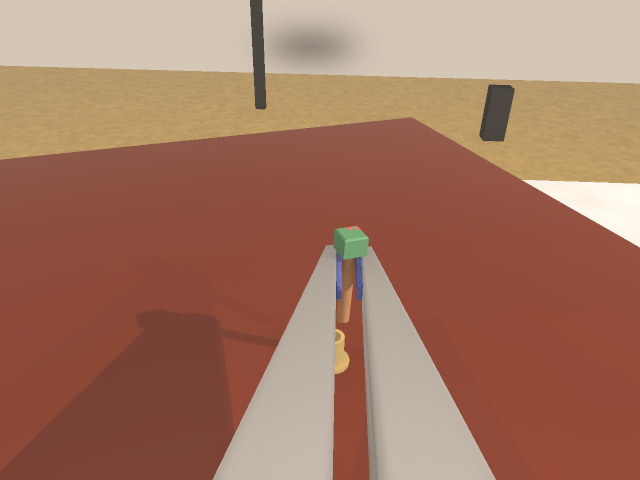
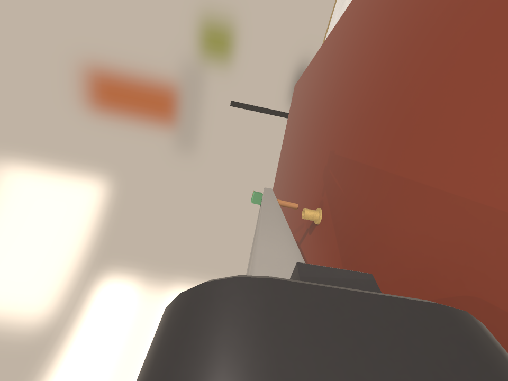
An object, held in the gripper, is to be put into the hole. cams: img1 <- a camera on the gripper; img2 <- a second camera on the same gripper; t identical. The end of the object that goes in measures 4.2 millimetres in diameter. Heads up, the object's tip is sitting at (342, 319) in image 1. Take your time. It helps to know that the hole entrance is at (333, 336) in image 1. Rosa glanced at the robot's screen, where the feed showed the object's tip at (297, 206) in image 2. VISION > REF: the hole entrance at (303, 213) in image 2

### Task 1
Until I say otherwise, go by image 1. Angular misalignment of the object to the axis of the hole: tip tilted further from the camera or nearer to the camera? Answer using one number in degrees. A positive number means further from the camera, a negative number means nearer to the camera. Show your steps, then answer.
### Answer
If it were straight, the object would be seen about 50° from end-on
It's seen about 50° from end-on
Its back end leans 50 - 50 = 0°
Answer: 0

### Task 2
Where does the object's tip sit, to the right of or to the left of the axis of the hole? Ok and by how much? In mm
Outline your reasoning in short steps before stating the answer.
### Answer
Tip at (342, 319), hole at (333, 336)
Gap along the axis ≈ 4.9 mm
Pushed straight in, it lands at (341, 331)
Its miss has a component of 8.4 px to the right
Scale that way ≈ 2.99 px/mm
Offset = 8.4 / 2.99 = 2.8 mm
Answer: 2.8 mm right

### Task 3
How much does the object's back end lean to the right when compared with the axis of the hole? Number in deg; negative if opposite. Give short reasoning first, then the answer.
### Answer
Tip at (342, 319)
30 mm back along its center line: (350, 242)
If it were straight, that would be at (346, 242)
The difference has a component of 4.1 px to the right
At about 3.33 px/mm, that's 4.1 / 3.33 = 1.2 mm
Its back end leans asin(1.2 / 30) = 2° that way, so its tip points to the left
Answer: 2
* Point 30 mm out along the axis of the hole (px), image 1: (336, 260)
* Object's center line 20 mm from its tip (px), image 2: (270, 200)
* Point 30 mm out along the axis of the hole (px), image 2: (262, 205)
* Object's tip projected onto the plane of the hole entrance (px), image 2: (304, 208)
